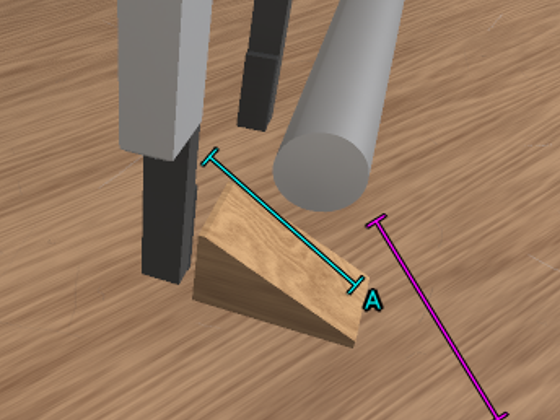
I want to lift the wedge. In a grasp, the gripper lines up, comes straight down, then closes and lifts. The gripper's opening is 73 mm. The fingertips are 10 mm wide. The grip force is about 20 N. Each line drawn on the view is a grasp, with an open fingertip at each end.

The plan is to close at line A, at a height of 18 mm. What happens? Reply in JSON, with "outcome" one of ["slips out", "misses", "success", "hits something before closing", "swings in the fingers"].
{"outcome": "slips out"}
